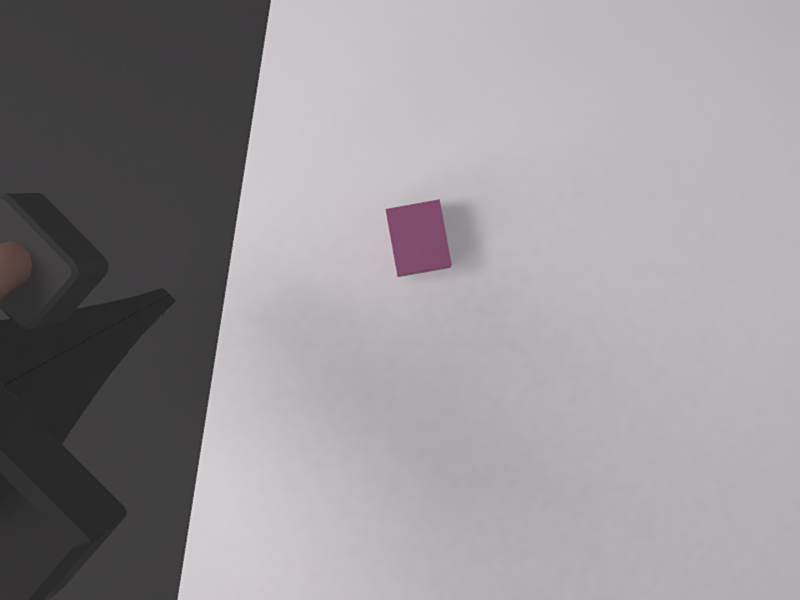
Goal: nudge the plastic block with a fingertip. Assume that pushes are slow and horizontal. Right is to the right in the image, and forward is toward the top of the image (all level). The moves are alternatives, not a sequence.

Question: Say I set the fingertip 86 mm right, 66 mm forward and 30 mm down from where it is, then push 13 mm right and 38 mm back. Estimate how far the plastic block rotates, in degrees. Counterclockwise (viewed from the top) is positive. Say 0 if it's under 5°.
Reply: 37

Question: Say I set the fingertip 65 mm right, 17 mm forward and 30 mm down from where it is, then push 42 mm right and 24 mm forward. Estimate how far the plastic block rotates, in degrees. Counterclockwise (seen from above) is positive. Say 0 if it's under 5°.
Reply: -41

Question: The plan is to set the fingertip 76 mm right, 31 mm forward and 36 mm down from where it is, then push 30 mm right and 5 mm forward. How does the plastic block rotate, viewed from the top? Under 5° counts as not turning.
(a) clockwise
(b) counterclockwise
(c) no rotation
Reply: a

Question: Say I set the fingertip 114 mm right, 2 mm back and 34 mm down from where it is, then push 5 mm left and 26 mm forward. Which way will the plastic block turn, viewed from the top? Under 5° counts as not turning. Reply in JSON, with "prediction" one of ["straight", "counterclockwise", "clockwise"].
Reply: {"prediction": "straight"}

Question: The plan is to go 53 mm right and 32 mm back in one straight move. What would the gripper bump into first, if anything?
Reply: Nothing

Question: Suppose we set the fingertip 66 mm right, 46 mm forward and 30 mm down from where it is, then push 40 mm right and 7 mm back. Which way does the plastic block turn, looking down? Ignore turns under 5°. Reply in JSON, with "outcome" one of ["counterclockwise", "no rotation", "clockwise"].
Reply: {"outcome": "clockwise"}
